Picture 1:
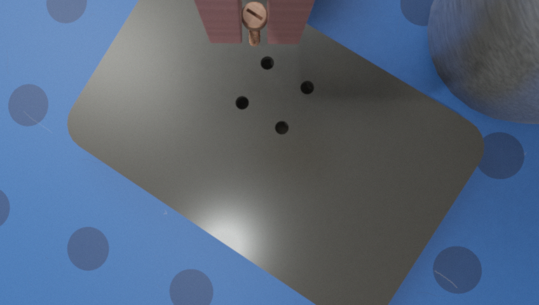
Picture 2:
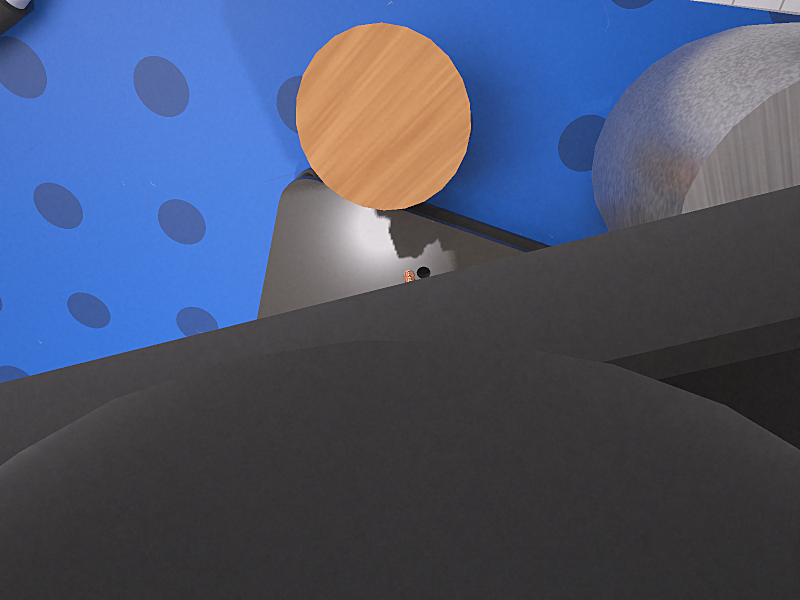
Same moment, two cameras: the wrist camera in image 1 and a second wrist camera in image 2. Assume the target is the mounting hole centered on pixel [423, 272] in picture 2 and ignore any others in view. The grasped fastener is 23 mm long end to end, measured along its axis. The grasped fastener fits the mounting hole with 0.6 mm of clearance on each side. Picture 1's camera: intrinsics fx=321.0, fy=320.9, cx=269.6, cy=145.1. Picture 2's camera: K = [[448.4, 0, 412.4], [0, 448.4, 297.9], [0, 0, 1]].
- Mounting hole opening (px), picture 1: (267, 63)
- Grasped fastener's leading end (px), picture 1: (254, 41)
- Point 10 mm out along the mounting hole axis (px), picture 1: (265, 55)
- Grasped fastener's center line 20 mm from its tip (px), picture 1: (254, 18)
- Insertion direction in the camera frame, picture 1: [0.07, 0.03, 1.00]
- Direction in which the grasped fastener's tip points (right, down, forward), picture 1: [-0.05, 0.01, 1.00]
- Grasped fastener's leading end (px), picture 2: (409, 274)
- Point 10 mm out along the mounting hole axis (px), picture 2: (422, 285)
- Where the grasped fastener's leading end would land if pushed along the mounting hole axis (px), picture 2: (410, 262)
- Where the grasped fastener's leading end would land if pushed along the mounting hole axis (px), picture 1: (257, 50)

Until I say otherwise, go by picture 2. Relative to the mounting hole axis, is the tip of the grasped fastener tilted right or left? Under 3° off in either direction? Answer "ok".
Left

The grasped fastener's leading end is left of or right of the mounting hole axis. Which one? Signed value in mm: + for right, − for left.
-5.3

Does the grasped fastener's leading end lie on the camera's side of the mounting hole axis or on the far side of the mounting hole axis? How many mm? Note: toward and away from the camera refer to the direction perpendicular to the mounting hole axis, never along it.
Camera's side, 3.6 mm

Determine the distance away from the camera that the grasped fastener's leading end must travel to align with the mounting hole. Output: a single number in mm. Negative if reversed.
3.6

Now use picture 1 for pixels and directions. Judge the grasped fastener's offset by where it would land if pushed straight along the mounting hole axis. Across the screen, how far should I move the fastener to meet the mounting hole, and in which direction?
2.2 mm to the right

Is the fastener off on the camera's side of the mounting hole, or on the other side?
the other side

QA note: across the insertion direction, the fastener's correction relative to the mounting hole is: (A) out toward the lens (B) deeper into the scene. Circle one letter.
A
